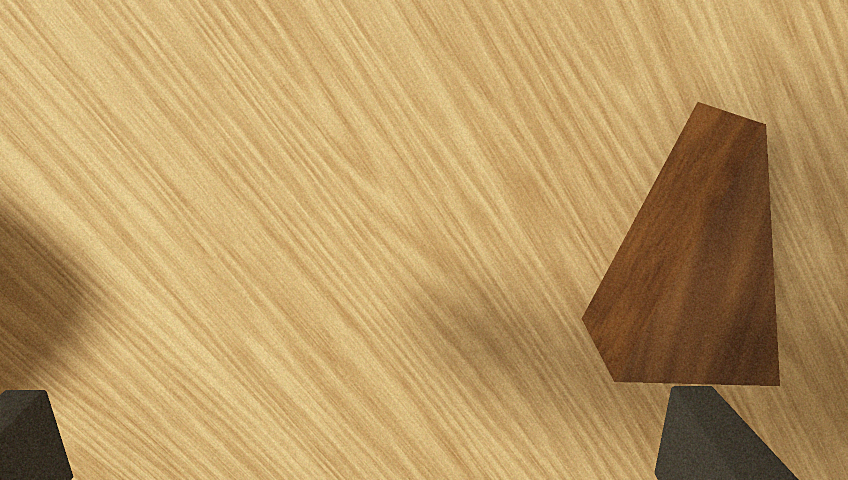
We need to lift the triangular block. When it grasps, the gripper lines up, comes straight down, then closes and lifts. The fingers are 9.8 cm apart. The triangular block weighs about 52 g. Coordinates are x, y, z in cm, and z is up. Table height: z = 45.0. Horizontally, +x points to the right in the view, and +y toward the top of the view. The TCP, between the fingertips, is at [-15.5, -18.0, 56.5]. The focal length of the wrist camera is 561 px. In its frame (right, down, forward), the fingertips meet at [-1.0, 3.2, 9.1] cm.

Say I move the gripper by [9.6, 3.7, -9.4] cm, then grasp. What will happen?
It's held firmly, and lifts cleanly.

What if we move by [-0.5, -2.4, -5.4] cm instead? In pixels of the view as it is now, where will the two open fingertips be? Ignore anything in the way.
[182, 363] and [548, 361]

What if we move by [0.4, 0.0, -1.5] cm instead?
[128, 379] and [650, 376]

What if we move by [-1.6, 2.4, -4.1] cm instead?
[71, 210] and [527, 208]

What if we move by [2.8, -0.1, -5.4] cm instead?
[301, 286] and [689, 284]
